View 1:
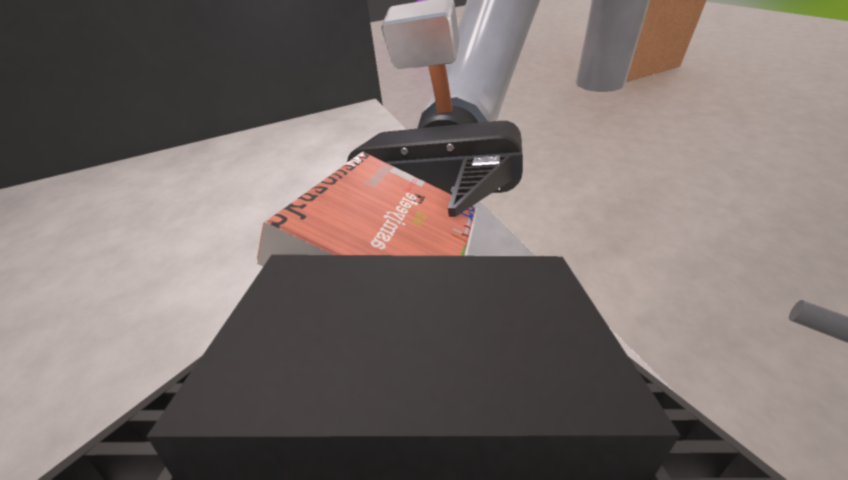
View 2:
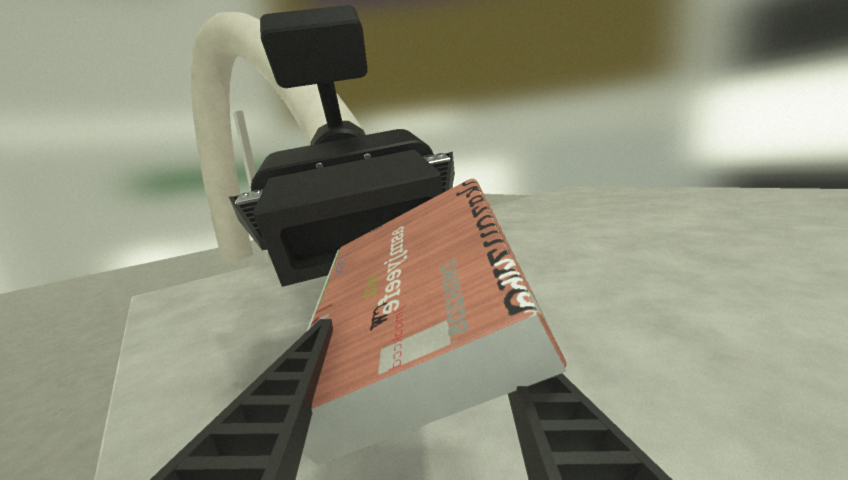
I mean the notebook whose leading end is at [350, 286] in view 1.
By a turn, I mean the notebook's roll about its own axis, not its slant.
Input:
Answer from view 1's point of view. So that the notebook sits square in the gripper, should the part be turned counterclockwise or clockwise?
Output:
counterclockwise
